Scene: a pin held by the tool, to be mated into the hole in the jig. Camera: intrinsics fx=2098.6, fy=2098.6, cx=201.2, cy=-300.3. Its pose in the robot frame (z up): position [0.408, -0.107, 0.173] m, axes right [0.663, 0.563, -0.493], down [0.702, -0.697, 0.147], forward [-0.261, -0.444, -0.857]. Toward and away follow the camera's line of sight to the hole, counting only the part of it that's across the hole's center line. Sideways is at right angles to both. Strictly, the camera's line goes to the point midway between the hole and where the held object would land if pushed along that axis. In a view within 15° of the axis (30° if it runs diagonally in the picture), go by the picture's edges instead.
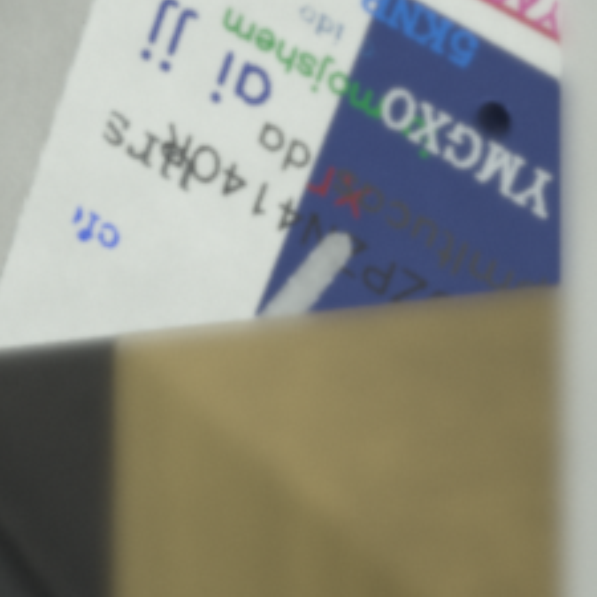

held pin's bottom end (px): [345, 236]
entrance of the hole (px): [492, 119]
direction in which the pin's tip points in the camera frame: [0.29, -0.03, 0.96]
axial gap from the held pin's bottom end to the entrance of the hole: 17 mm
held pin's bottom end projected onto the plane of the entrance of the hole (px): [446, 151]
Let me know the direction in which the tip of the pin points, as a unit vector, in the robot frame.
[-0.08, -0.24, -0.97]
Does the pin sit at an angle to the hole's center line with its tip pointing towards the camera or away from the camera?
away
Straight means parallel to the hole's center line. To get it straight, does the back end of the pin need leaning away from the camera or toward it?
Away from the camera
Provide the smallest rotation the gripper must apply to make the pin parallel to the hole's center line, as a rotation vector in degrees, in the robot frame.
[14, -5, 0]
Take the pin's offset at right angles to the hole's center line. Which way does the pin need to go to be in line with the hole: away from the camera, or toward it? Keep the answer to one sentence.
It needs to go toward the camera.
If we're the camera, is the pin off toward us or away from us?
away from us
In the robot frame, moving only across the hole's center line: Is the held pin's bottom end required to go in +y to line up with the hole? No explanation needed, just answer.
yes
